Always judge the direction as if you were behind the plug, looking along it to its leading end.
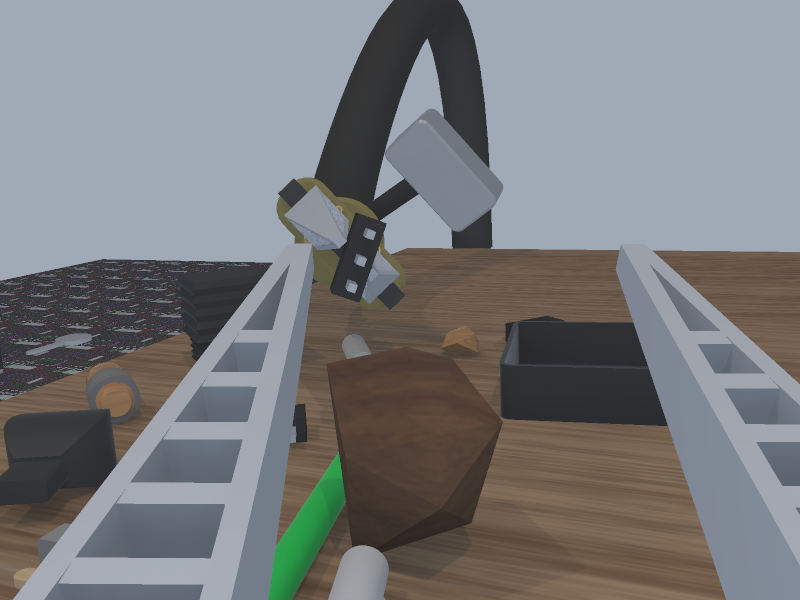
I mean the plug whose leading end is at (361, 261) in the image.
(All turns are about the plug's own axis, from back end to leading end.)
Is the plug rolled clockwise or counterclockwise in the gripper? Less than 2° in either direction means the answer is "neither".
clockwise
